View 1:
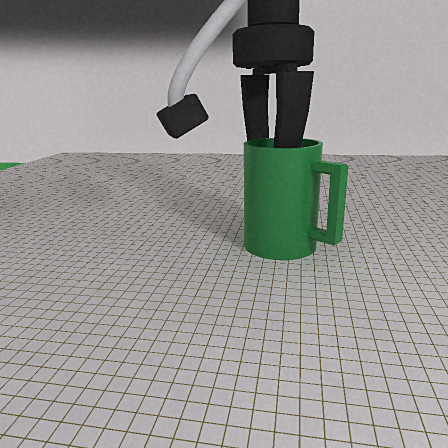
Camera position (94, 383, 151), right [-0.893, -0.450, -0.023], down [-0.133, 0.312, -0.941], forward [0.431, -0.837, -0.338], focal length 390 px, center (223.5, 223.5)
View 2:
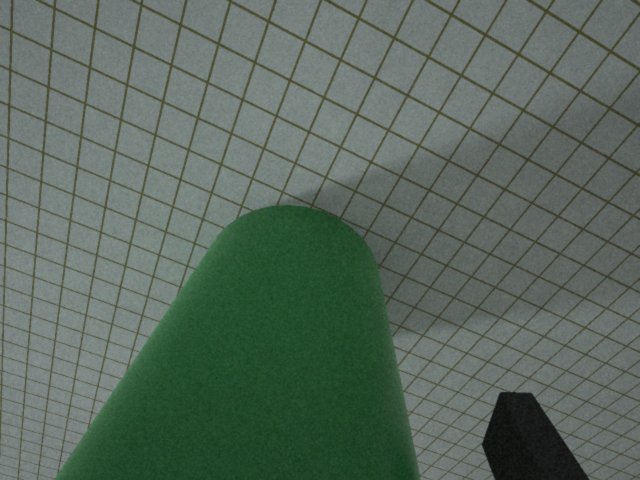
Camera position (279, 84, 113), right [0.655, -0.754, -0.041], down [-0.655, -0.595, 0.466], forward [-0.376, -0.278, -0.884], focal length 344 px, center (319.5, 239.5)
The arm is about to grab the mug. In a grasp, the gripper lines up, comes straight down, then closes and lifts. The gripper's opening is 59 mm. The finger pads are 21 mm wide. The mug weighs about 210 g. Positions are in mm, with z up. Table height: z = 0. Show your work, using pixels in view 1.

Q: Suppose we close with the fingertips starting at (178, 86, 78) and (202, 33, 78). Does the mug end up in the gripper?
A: Open fingertips: (299, 179) and (290, 164)
Their height above the table: 78 mm
Way in: clear.
The fingers overlap it by 22 mm from their tips.
Width at the pads: 9 mm
Once gripped, the pads press on it about 10° from head-on.
Weight: about 210 g
Center of mass: (286, 203), 27 mm horizontally from the middle of where it's gripped
The pads can hold that.
Answer: Yes
